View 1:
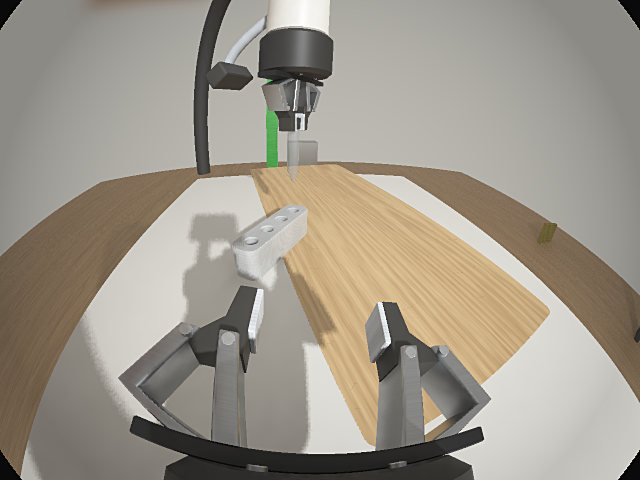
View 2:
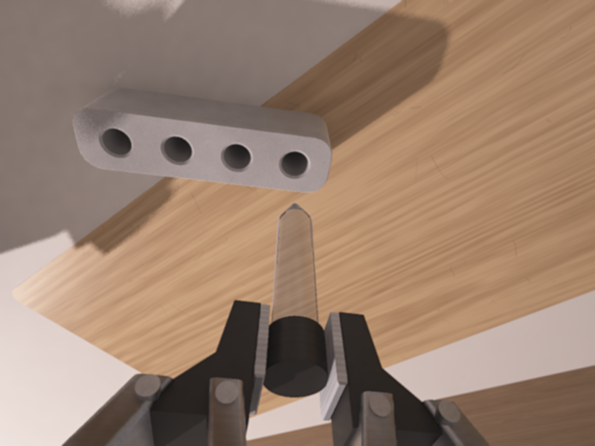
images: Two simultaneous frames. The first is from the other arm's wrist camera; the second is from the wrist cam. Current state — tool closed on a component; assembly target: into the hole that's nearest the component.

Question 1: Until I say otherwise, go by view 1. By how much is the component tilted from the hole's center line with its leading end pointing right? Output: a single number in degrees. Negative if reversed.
0
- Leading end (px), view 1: [293, 180]
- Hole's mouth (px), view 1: [293, 210]
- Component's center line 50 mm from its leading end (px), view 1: [293, 140]
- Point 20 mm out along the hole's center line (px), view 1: [293, 195]
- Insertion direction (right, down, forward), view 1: [-0.04, 0.86, 0.50]
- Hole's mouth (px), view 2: [294, 164]
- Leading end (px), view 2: [295, 206]
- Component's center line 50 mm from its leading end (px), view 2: [295, 294]
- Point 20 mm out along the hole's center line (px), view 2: [294, 183]
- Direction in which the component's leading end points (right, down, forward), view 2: [-0.01, -0.58, 0.81]
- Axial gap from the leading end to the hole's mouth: 40.0 mm
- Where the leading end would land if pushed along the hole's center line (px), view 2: [295, 164]
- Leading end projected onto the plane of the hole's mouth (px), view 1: [293, 209]
